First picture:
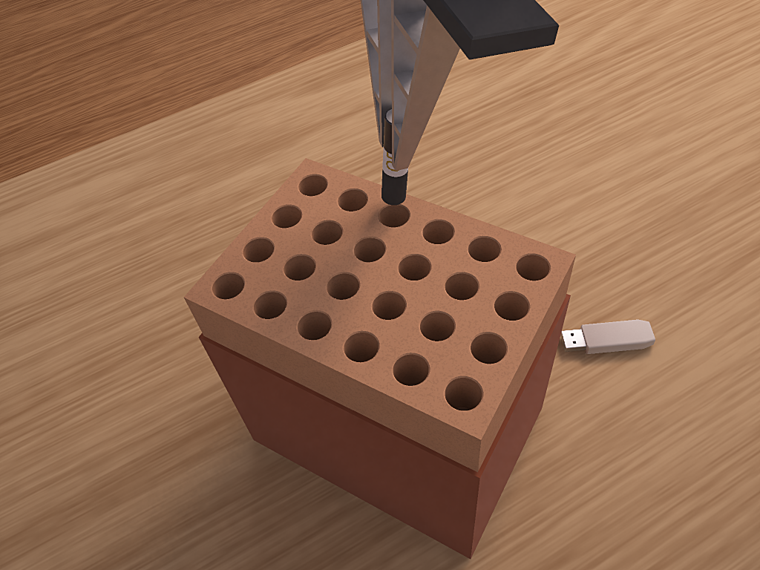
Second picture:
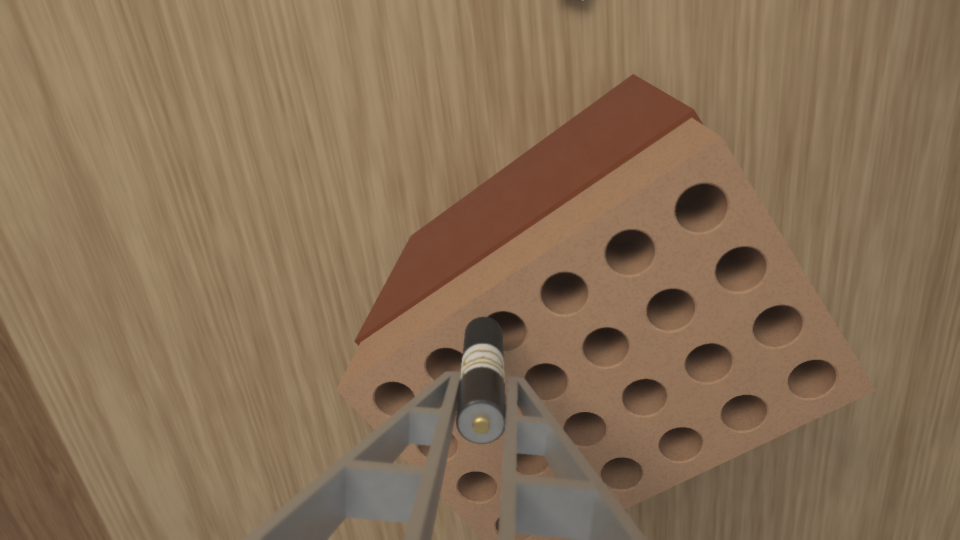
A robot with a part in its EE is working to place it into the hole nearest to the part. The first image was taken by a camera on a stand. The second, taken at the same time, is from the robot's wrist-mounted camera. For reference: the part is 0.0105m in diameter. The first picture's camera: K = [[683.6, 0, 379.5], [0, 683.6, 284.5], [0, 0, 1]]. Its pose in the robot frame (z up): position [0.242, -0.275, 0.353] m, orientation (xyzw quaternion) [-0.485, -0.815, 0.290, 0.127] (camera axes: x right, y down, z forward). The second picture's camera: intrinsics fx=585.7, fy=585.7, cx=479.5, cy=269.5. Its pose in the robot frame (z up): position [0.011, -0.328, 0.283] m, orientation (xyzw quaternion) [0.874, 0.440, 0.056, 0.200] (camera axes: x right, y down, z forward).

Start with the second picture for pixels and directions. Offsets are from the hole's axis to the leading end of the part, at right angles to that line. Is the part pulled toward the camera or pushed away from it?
pulled
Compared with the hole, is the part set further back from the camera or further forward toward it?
Further forward
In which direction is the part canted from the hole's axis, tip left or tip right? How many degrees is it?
left, 3°
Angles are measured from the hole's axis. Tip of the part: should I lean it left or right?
Right.
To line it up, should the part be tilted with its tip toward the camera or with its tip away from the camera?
Tilt it 5° with its tip toward the camera.
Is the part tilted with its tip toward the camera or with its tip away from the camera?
It's tilted 5° with its tip away from the camera.
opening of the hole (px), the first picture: [394, 215]
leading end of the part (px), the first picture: [393, 196]
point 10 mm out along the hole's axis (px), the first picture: [392, 199]
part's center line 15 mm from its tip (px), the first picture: [395, 171]
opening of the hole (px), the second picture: [503, 332]
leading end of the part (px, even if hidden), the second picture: [483, 333]
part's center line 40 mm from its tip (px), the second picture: [481, 412]
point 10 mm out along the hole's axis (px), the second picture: [502, 350]
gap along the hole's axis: 0.0052 m
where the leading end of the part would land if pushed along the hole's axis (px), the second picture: [484, 324]
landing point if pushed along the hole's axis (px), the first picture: [394, 205]
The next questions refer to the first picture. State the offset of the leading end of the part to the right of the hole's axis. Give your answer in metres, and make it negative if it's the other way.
+0.0004
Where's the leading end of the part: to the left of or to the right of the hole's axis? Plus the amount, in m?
right, 0.0004 m
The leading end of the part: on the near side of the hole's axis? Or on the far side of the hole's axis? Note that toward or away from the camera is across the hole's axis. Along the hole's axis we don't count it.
far side
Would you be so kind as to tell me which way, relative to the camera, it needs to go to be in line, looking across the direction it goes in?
Toward the camera
